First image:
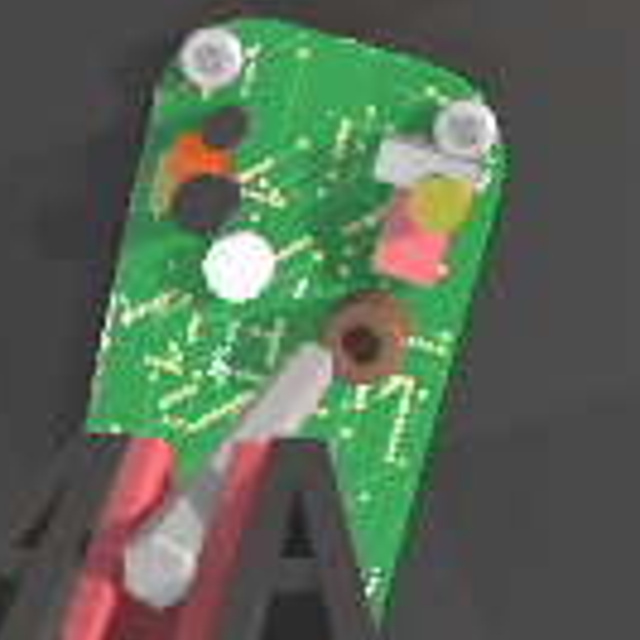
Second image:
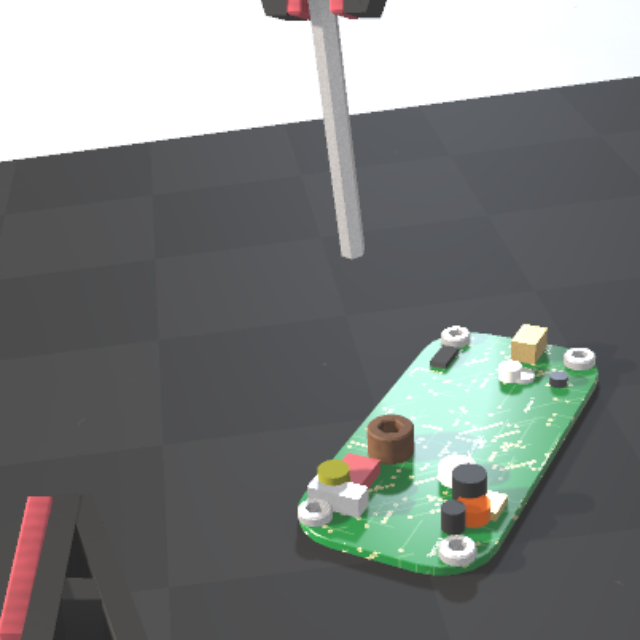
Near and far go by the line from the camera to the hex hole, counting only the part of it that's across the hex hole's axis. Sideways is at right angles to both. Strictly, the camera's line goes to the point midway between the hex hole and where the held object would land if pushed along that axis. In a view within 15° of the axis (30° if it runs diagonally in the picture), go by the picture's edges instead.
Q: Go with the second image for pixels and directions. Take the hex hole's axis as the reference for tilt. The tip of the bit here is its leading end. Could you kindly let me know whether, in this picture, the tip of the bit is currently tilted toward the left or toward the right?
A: The tip is tilted toward the right.
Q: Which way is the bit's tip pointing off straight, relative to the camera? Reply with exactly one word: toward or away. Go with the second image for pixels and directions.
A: away
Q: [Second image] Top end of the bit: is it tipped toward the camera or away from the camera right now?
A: toward
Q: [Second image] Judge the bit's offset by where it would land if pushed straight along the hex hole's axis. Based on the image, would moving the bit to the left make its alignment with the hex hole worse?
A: Yes
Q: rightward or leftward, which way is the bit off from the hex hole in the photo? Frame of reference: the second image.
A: leftward
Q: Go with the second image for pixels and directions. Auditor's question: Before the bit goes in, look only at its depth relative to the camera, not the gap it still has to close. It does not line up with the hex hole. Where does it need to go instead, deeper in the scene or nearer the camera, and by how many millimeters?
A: Deeper in the scene, 11.5 mm
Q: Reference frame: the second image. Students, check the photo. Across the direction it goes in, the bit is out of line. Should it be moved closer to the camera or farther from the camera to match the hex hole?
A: Farther
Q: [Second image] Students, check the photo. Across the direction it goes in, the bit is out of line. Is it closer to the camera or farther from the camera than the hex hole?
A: Closer
